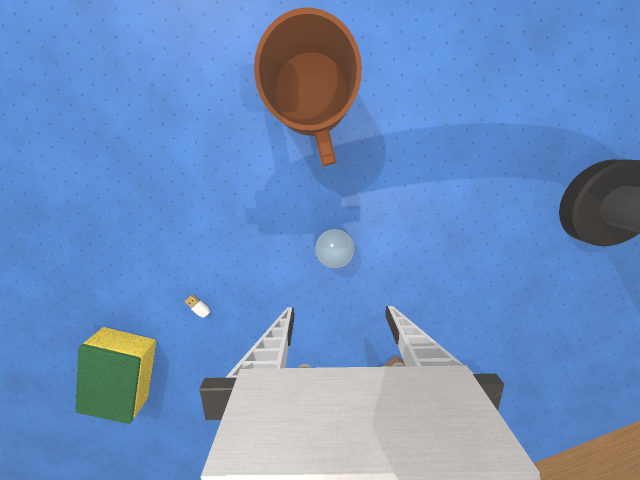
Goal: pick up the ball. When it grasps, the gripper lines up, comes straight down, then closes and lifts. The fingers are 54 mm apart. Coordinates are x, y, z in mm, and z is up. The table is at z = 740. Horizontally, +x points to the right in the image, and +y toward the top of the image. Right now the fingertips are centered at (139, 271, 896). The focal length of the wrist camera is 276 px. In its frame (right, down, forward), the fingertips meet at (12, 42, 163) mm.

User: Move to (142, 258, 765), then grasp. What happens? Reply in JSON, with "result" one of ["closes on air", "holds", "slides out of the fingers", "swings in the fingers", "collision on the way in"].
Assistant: {"result": "holds"}

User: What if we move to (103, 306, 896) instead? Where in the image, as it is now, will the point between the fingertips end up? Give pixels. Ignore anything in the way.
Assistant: (274, 257)

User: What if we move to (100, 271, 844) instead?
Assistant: (284, 274)

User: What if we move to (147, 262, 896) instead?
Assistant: (351, 325)

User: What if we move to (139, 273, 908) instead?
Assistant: (340, 321)
